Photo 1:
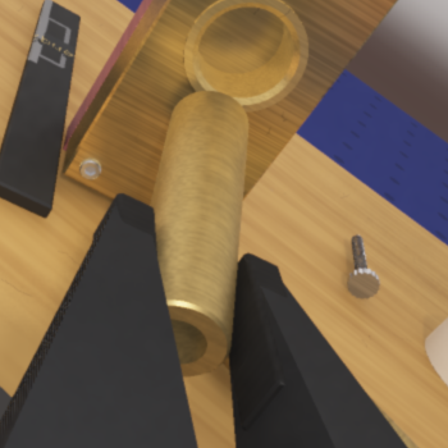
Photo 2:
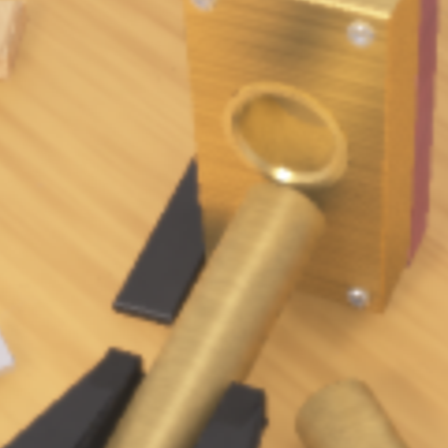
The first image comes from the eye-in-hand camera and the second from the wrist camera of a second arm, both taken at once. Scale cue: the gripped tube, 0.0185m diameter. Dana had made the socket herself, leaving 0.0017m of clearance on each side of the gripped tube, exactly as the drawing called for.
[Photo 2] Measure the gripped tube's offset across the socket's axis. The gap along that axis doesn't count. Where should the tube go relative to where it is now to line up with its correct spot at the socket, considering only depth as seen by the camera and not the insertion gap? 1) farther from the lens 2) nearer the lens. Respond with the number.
2
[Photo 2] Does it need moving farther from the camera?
No.
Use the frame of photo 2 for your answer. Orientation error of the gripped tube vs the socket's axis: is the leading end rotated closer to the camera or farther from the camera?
closer
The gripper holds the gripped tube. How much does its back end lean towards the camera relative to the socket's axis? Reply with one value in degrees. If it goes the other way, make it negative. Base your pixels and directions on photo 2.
-10
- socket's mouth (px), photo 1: [245, 55]
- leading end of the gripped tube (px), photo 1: [209, 125]
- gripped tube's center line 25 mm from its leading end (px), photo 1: [199, 187]
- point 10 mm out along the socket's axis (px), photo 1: [250, 72]
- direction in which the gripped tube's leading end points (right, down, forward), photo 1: [0.17, -0.61, 0.77]
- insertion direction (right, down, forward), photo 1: [0.04, -0.52, 0.85]
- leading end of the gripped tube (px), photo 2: [286, 210]
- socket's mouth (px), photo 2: [284, 139]
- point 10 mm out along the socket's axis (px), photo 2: [266, 171]
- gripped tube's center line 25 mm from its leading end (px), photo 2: [236, 302]
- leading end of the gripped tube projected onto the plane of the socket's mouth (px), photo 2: [292, 199]
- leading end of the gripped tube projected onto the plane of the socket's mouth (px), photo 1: [208, 119]
